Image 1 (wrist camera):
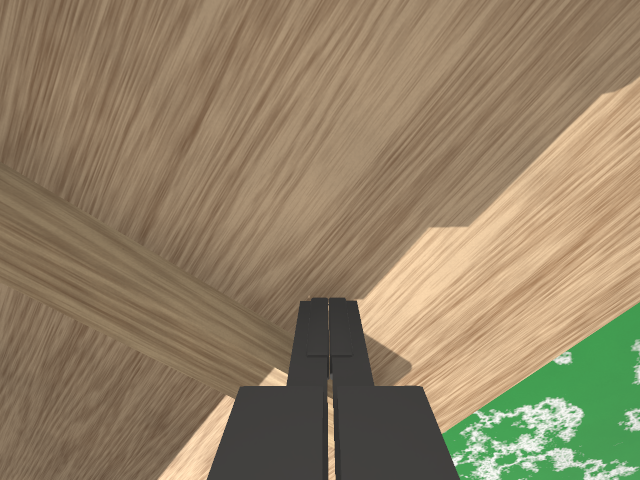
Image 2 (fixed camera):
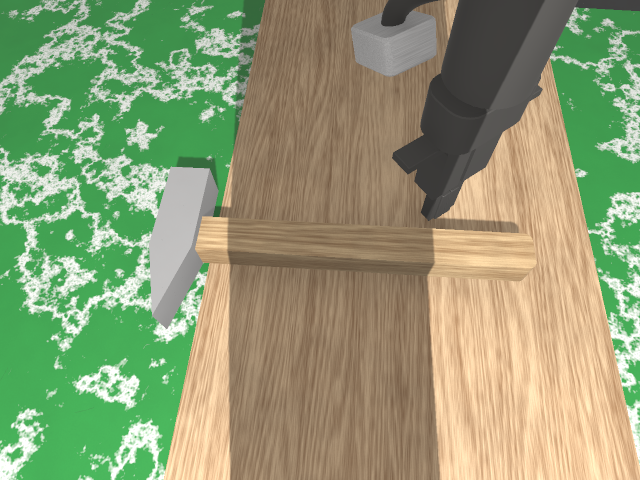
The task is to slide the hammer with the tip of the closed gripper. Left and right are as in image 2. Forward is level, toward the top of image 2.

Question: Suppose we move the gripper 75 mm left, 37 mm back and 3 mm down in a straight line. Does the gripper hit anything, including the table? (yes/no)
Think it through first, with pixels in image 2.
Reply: Path of the gripper's tip: (437, 209) to (337, 256)
Height above the table: 6 mm to 2 mm
After 30 mm, a finger hits the hammer at (396, 226).
Answer: yes
